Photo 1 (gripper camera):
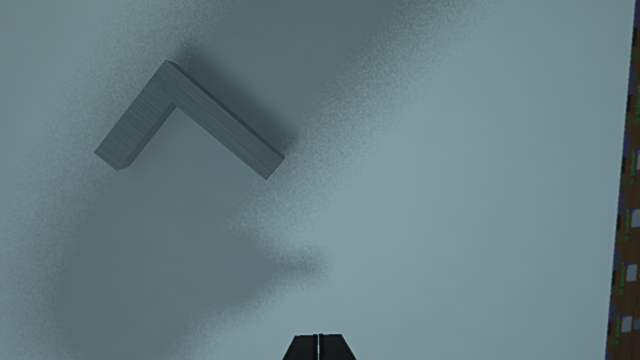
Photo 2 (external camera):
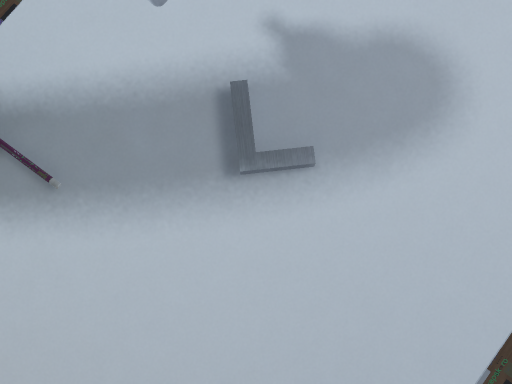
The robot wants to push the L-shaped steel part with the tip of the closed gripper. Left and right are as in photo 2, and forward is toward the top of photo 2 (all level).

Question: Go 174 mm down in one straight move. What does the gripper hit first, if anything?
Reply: The table
